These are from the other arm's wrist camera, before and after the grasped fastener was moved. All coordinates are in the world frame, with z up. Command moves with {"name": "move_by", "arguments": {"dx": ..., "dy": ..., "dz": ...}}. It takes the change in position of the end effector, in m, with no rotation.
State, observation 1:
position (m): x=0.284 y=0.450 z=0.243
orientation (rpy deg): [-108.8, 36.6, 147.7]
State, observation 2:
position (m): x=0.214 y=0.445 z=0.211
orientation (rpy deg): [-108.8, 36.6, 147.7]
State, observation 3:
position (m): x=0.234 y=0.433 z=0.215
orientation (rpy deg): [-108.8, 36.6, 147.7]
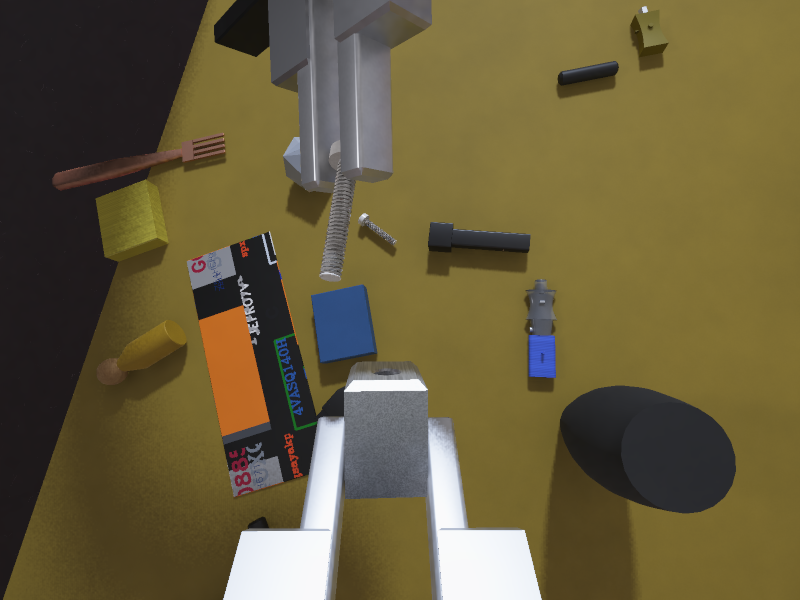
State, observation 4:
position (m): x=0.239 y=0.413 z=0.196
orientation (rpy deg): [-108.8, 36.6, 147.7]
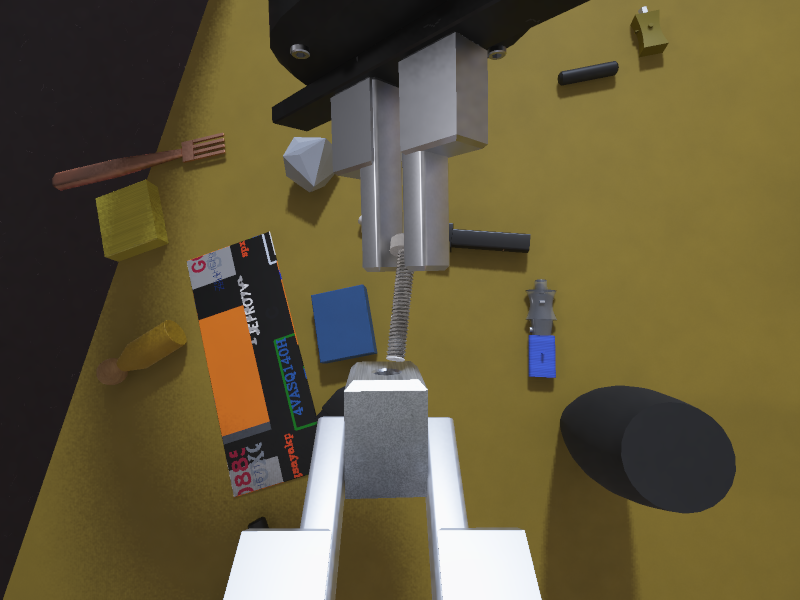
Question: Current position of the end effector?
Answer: x=0.239 y=0.413 z=0.196

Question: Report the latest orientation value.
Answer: [-108.8, 36.6, 147.7]

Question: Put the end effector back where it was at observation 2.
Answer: {"name": "move_by", "arguments": {"dx": -0.025, "dy": 0.032, "dz": 0.015}}
